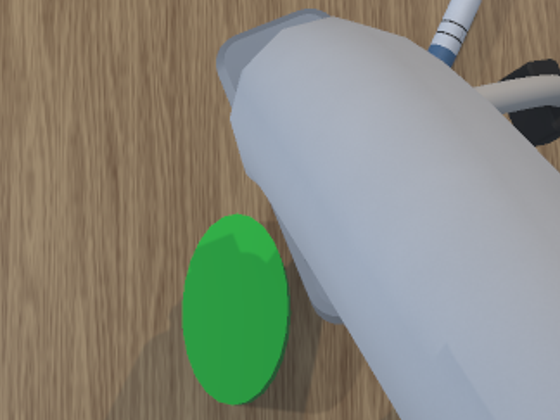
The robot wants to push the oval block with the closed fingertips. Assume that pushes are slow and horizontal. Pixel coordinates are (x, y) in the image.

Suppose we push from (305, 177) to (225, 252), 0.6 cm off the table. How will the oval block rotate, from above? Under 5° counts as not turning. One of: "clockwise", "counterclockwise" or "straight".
counterclockwise
